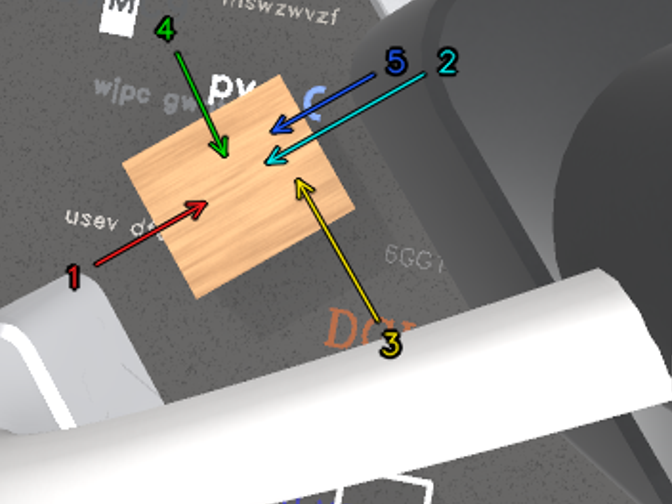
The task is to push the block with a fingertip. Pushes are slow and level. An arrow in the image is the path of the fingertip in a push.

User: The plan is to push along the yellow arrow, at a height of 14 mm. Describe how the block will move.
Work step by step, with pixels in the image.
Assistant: The push goes from (377, 320) to (298, 180).
In the image, it goes mostly up.
The center of mass is at (237, 182).
The push's line passes right of the center of mass.
Pushing up, right of the center of mass, turns it counterclockwise.
Answer: It slides, and turns counterclockwise by about 25° (seen from above).
